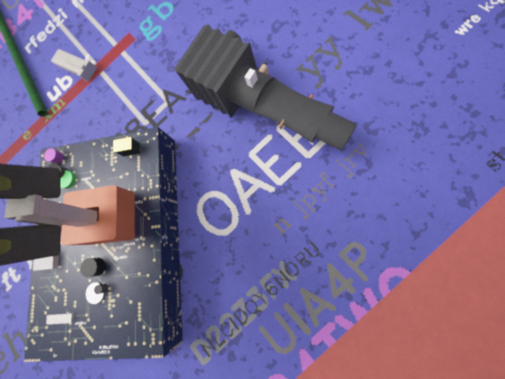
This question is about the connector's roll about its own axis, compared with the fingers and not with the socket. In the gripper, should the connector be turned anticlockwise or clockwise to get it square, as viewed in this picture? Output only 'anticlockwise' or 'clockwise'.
clockwise
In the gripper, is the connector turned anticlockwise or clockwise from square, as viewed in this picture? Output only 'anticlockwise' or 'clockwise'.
anticlockwise
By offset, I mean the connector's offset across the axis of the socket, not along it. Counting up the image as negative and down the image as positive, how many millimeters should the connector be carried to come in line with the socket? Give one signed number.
-2 mm
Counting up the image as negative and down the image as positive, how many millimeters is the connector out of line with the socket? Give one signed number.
+2 mm
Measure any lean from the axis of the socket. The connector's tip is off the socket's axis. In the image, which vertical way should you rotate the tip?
Up
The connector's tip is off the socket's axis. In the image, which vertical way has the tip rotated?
Down
